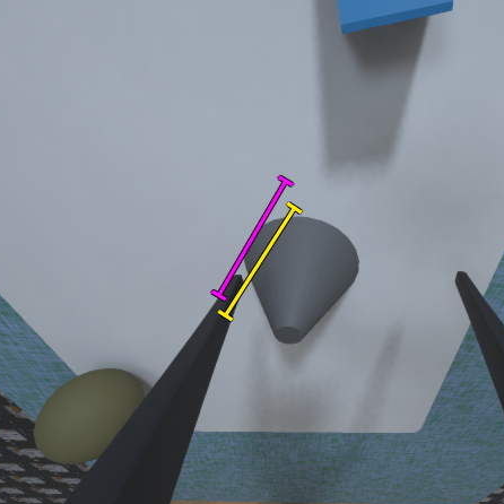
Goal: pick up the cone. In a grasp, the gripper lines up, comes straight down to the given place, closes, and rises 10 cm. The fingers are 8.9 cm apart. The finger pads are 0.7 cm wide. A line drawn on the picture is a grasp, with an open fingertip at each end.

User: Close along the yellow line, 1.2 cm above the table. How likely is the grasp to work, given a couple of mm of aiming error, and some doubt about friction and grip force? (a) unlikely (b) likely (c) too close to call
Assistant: a
